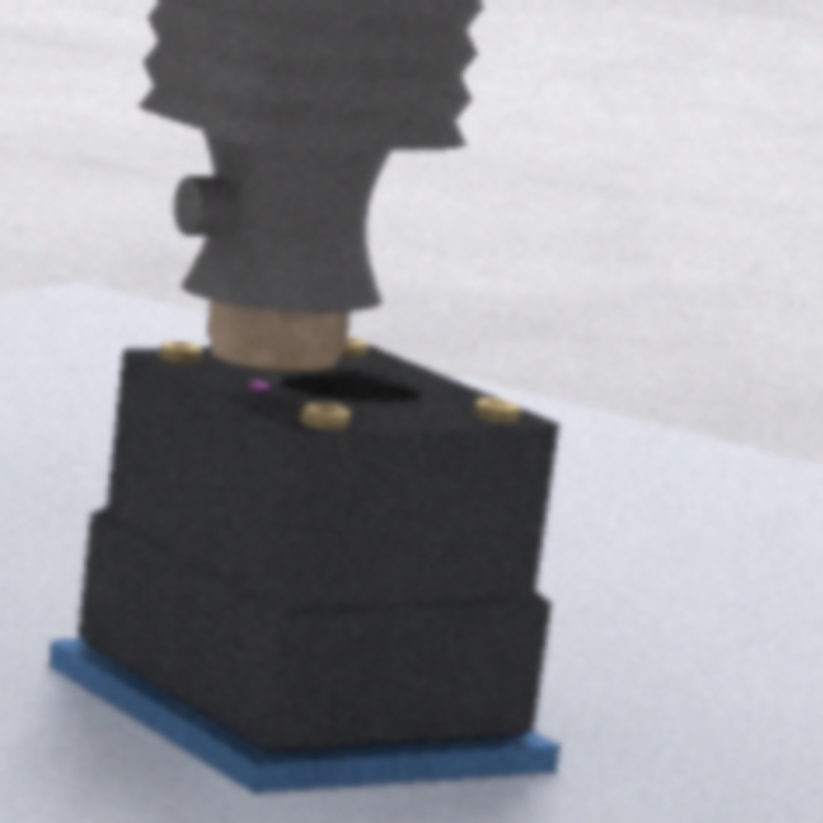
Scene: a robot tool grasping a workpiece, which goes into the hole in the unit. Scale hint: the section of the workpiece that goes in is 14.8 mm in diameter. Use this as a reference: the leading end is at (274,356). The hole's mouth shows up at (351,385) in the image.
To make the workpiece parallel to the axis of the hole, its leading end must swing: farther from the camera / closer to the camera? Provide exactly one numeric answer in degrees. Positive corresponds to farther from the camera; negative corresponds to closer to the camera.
1
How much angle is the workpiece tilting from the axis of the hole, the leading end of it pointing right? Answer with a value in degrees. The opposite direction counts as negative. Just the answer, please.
0
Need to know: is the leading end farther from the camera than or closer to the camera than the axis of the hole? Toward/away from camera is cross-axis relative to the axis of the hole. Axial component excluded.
closer
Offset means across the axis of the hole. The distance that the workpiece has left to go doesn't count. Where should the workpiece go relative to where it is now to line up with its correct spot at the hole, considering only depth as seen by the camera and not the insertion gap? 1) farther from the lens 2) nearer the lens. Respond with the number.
1
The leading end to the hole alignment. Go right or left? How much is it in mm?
8 mm right
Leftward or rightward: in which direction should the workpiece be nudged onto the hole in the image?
Rightward
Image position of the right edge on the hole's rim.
(424,392)
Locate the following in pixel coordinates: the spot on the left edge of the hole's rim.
(278,378)
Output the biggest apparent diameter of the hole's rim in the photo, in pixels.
146
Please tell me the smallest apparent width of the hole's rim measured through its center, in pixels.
30
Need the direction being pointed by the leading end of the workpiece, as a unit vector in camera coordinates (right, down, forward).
[-0.05, 0.94, 0.33]
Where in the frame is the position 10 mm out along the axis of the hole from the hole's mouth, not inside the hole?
(362,293)
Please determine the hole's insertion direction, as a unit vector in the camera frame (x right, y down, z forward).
[-0.05, 0.94, 0.35]
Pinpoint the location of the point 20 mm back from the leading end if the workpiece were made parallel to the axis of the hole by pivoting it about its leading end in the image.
(296,166)
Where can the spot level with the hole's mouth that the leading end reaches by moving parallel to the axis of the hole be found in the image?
(269,399)
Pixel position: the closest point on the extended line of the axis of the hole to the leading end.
(356,343)
